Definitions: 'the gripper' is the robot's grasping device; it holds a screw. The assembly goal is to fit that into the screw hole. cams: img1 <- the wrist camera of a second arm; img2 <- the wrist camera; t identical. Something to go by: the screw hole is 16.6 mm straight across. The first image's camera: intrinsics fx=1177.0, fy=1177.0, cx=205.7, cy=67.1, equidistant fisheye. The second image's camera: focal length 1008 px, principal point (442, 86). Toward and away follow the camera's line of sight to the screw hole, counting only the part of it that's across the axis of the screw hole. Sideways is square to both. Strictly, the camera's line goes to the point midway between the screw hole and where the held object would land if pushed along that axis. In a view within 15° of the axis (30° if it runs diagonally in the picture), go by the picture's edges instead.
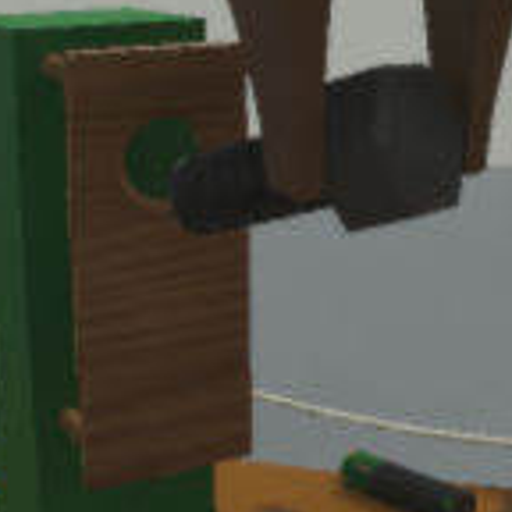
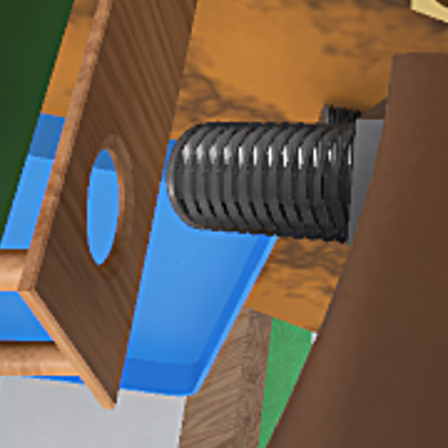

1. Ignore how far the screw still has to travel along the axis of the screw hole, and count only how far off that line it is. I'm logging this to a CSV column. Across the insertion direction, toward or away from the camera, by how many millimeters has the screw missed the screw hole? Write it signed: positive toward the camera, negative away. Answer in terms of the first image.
-2.8
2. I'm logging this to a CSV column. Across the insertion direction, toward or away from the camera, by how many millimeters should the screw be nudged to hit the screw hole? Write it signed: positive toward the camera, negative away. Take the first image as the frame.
2.8
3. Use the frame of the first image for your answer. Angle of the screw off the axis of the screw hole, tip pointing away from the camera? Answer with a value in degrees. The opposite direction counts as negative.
-15.3
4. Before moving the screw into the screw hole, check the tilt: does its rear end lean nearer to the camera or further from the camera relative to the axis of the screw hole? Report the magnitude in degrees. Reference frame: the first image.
15.3° further
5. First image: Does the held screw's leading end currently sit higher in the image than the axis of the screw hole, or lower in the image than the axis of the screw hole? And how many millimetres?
4.3 mm lower
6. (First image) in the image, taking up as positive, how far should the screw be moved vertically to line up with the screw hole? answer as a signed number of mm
+4.3 mm
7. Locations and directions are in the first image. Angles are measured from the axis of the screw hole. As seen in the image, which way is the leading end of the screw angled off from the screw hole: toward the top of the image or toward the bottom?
bottom
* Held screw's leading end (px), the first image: (195, 196)
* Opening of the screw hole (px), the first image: (165, 159)
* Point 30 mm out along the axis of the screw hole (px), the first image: (235, 188)
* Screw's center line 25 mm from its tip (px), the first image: (301, 169)
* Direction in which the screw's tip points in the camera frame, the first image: [-0.74, 0.26, 0.62]
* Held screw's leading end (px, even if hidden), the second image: (203, 175)
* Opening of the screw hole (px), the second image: (112, 206)
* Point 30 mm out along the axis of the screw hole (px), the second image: (321, 207)
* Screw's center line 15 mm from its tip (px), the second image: (282, 179)
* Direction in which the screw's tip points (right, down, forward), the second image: [-0.85, 0.01, 0.53]
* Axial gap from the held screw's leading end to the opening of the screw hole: 12.4 mm
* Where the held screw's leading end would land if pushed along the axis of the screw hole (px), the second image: (118, 175)
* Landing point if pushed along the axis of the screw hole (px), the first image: (168, 184)
